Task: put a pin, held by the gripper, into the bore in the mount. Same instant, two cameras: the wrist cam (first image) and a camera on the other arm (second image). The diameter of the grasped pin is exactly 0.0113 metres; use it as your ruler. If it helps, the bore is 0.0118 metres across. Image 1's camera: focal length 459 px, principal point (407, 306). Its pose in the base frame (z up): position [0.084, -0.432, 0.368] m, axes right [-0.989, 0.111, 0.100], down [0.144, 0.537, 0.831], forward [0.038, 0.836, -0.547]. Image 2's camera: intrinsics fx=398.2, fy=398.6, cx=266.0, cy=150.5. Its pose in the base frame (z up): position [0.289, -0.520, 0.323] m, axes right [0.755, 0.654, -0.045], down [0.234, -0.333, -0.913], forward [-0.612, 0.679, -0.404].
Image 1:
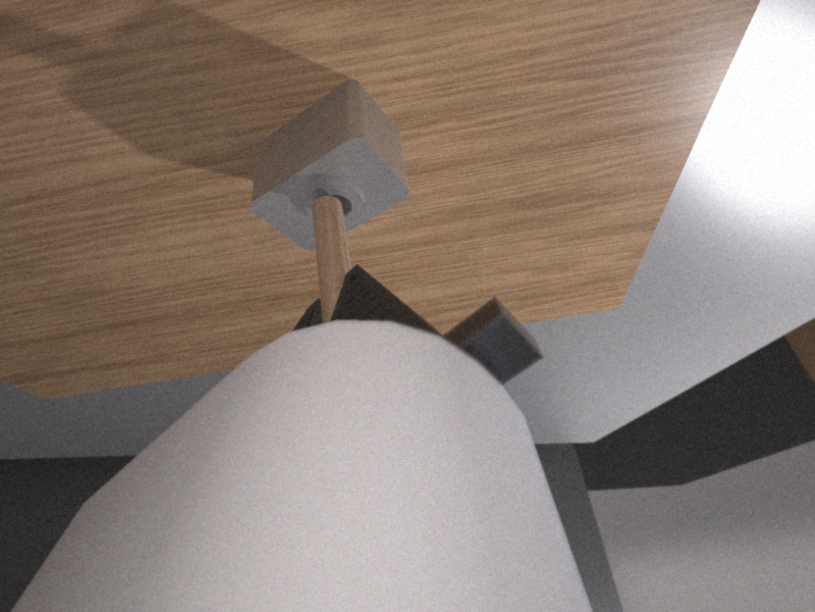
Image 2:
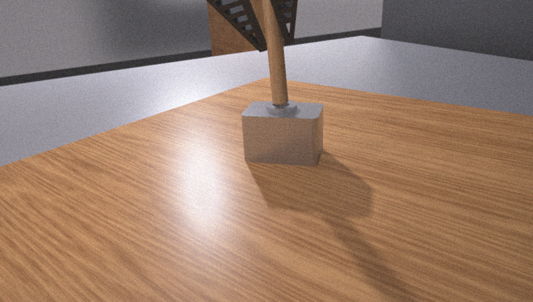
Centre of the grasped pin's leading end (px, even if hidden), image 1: (326, 204)
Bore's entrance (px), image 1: (335, 207)
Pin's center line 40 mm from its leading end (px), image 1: (336, 288)
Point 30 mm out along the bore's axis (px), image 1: (336, 268)
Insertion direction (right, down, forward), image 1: [-0.10, -0.83, 0.55]
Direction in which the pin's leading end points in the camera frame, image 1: [-0.18, -0.82, 0.55]
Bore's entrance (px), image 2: (281, 104)
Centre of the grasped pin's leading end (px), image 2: (280, 103)
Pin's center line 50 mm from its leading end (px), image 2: (273, 30)
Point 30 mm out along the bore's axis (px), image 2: (280, 62)
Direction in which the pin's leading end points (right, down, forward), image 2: [0.11, 0.93, 0.35]
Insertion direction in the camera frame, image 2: [0.05, 0.91, 0.40]
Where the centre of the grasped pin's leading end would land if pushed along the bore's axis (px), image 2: (280, 105)
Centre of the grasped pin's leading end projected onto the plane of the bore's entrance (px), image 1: (326, 201)
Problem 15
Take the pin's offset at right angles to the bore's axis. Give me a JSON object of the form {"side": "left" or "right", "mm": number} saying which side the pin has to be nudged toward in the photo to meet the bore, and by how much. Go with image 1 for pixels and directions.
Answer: {"side": "right", "mm": 3.2}
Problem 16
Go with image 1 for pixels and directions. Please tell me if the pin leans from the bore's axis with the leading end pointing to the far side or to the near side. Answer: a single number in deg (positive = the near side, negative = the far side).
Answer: -1
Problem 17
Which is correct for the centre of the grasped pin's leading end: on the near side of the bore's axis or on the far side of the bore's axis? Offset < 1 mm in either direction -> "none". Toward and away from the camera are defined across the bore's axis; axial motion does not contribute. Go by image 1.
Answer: Near side
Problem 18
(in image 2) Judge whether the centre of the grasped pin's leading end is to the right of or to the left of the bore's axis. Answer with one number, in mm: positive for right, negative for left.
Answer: -0.4
